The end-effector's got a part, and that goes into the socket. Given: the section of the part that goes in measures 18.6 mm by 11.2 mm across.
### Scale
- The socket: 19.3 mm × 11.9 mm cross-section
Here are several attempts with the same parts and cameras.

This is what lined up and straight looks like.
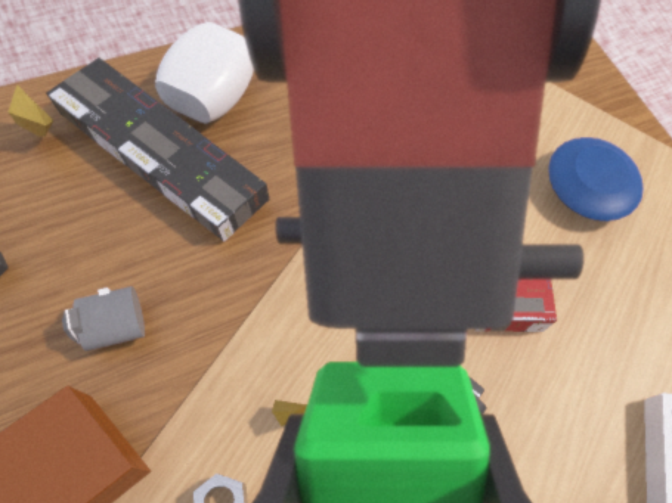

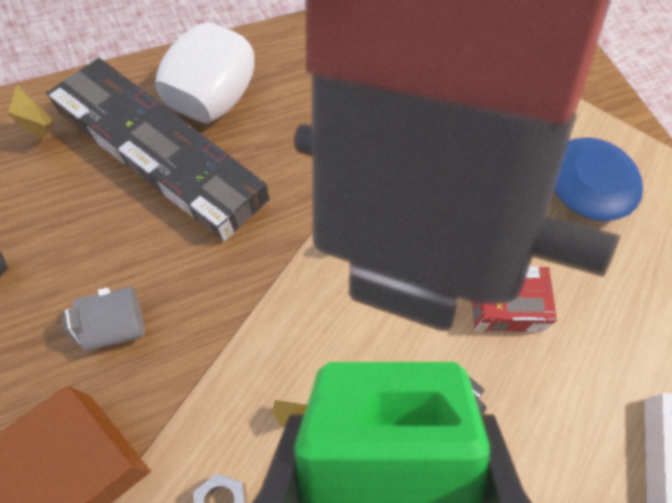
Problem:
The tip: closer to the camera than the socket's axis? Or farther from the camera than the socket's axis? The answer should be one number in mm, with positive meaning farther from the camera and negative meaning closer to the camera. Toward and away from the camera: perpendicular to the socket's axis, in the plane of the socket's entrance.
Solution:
-0.2

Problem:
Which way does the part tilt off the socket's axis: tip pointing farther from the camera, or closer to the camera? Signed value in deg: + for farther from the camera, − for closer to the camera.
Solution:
+11
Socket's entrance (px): (408, 407)
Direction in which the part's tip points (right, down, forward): [-0.10, 0.78, 0.61]

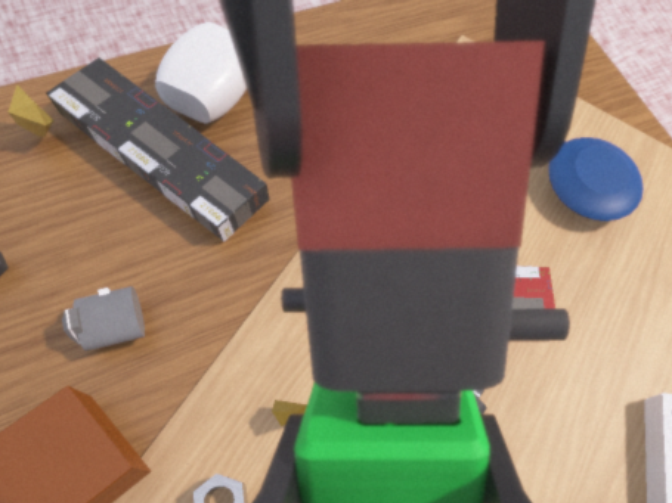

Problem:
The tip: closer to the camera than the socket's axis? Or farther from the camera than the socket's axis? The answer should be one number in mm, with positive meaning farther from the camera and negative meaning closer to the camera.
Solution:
0.0

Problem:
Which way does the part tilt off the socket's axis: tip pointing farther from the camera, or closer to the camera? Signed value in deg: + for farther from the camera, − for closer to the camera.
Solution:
0
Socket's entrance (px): (408, 407)
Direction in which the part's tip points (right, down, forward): [0.01, 0.89, 0.45]

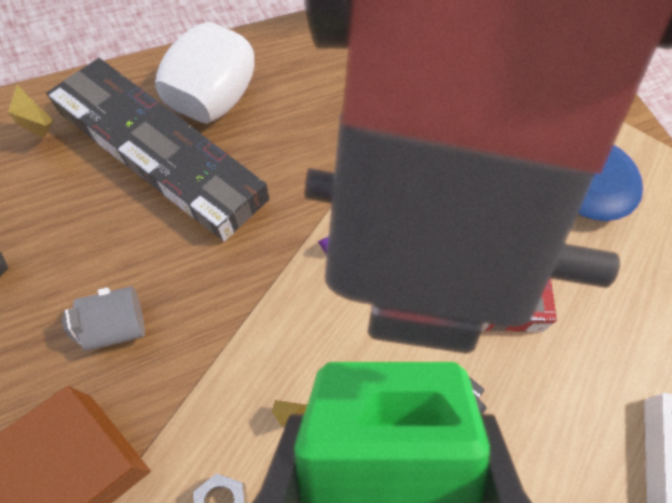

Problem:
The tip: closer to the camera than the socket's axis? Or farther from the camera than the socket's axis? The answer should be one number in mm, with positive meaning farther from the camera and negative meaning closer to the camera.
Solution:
+0.2

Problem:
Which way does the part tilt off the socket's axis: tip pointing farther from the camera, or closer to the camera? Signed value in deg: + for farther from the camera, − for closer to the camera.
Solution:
+11
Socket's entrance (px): (408, 407)
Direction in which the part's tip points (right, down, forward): [-0.17, 0.77, 0.62]
